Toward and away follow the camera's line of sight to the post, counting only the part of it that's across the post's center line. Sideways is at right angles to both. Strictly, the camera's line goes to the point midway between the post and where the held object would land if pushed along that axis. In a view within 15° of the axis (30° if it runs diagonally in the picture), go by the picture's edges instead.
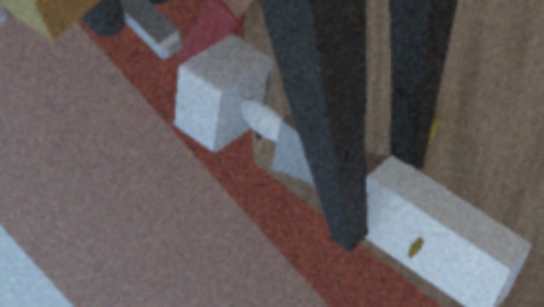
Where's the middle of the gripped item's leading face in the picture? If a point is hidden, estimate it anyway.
(203, 79)
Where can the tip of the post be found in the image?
(174, 48)
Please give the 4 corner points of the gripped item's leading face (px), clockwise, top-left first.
(178, 65), (234, 31), (226, 92), (173, 127)
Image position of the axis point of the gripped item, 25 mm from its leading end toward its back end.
(296, 141)
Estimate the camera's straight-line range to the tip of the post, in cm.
21.5 cm
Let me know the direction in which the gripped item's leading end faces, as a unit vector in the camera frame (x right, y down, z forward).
[-0.80, -0.53, 0.29]
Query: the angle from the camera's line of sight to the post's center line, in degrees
56
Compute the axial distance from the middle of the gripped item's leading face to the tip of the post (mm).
11.4
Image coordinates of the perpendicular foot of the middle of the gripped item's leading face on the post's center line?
(207, 80)
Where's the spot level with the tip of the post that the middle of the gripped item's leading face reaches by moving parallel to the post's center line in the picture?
(170, 46)
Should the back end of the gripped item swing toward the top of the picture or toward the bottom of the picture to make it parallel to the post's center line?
down
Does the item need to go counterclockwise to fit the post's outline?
Yes
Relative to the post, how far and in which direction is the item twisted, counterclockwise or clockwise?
It's twisted 21° clockwise.
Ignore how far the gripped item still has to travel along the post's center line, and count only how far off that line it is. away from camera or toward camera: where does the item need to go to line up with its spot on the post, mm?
away from camera, 1.3 mm
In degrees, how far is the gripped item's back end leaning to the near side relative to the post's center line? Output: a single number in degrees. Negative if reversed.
-3
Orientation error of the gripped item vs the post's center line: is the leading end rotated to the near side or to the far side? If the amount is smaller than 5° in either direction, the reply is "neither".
neither
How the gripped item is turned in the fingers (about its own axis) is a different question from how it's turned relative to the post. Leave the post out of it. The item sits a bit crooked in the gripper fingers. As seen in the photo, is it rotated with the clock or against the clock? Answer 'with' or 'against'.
with
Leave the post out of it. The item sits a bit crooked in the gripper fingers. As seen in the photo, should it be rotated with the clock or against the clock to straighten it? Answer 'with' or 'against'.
against
